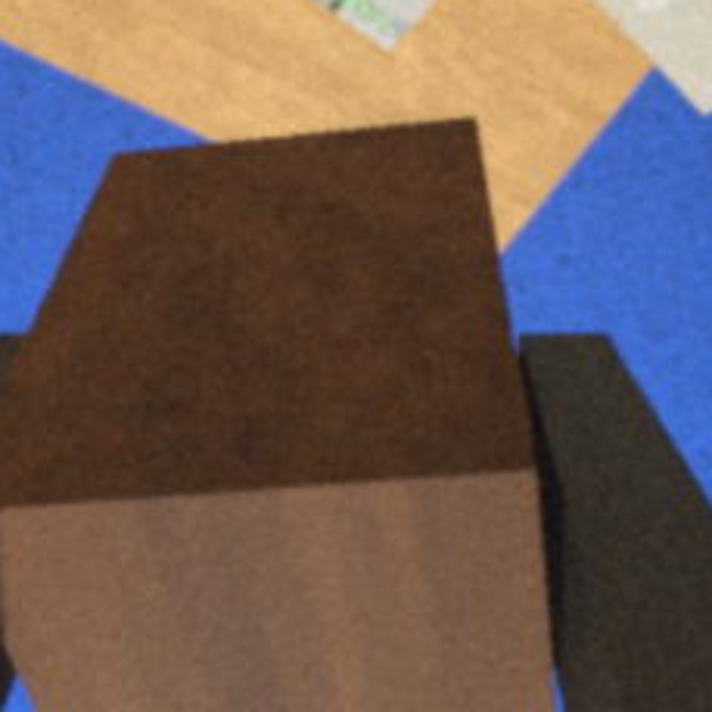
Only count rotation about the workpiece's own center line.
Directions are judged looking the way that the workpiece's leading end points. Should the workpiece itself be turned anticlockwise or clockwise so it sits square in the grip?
clockwise
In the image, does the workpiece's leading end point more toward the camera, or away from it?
away
